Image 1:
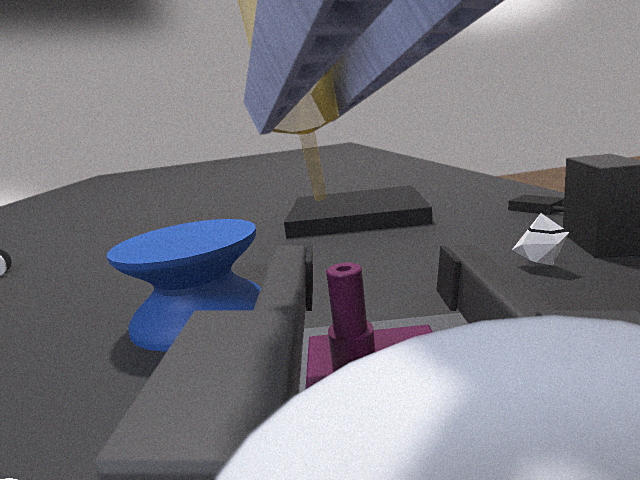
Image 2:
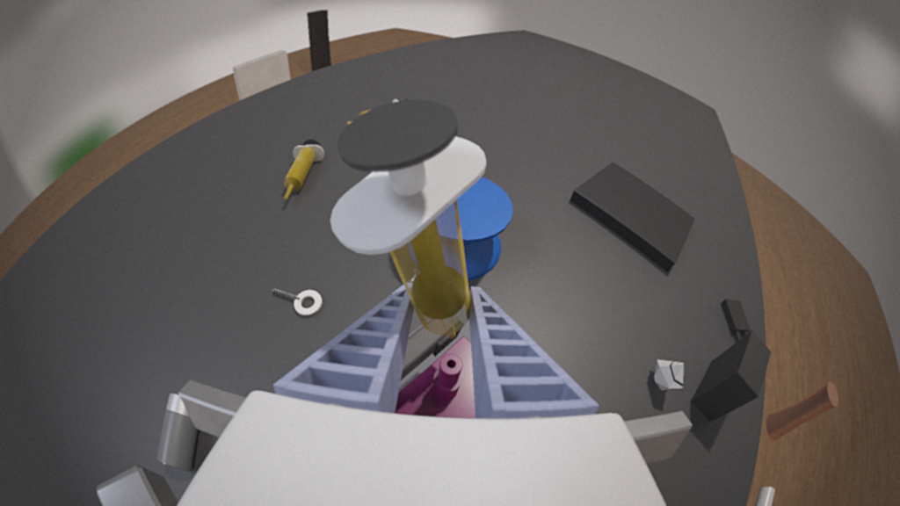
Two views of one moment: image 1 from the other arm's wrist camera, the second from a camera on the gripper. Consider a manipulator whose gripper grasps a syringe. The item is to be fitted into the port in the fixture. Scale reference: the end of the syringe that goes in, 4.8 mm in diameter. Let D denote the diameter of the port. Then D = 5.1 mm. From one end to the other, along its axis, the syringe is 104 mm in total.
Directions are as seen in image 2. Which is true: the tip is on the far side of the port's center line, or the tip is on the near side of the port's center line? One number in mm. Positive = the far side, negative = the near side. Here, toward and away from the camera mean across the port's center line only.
+4.1
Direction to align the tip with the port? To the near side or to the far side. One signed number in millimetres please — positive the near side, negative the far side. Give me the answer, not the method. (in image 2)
+4.1
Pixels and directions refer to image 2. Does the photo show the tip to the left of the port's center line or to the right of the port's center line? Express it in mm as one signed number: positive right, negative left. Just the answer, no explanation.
-3.1
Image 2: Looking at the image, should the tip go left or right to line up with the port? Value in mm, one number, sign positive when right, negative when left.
+3.1
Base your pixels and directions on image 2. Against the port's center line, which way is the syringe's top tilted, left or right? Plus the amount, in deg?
10° left
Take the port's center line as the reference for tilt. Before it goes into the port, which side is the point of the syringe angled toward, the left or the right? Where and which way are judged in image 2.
It's angled toward the right.
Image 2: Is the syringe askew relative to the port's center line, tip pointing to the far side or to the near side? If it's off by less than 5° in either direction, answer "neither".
Far side
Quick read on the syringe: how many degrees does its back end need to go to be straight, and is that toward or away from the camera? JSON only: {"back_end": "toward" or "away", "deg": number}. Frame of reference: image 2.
{"back_end": "away", "deg": 7}
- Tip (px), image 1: (320, 198)
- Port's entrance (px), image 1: (343, 268)
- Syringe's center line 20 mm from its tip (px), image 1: (307, 136)
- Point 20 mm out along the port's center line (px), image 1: (337, 209)
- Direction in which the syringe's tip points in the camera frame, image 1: [0.20, 0.86, 0.46]
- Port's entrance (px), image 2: (451, 363)
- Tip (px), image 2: (451, 334)
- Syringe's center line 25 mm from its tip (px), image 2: (444, 310)
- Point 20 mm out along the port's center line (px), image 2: (455, 347)
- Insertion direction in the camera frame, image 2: [-0.08, 0.66, 0.75]
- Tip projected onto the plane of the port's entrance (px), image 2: (447, 355)
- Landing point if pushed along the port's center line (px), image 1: (329, 268)
